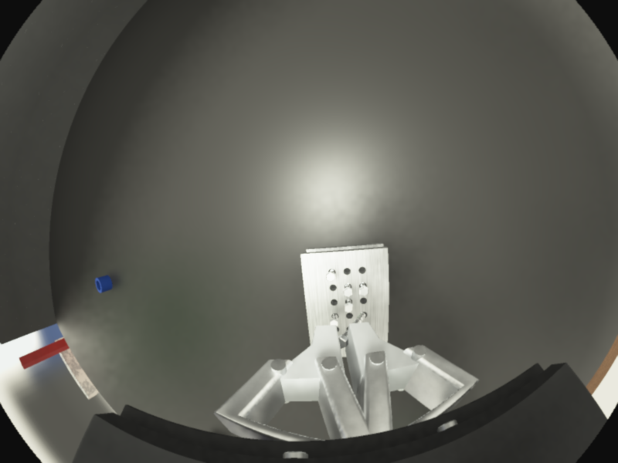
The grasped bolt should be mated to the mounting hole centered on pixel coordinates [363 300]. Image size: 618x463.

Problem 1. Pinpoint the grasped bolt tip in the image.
x=362, y=315
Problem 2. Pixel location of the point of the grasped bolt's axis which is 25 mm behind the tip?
x=342, y=340
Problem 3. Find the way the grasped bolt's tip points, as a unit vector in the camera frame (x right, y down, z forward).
[0.51, -0.08, 0.85]
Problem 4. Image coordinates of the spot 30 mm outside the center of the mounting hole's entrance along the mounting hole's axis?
x=366, y=324
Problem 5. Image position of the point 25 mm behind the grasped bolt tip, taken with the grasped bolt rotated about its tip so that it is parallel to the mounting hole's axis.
x=365, y=342
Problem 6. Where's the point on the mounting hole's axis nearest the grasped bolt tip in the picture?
x=365, y=320
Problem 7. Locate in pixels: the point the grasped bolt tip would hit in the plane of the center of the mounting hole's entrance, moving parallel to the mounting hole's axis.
x=360, y=295
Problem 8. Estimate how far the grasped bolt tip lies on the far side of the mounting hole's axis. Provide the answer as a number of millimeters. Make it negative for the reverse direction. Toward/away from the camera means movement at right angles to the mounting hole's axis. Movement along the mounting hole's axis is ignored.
-3.4
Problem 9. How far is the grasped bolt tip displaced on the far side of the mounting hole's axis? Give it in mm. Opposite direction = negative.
-3.4
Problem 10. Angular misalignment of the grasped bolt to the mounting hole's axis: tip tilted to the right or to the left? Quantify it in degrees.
right, 20°
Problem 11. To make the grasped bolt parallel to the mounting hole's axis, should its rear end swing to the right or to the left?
right
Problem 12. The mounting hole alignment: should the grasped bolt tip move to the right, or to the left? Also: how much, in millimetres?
right, 1.3 mm
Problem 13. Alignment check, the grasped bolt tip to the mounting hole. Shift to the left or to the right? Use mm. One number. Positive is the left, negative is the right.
-1.3
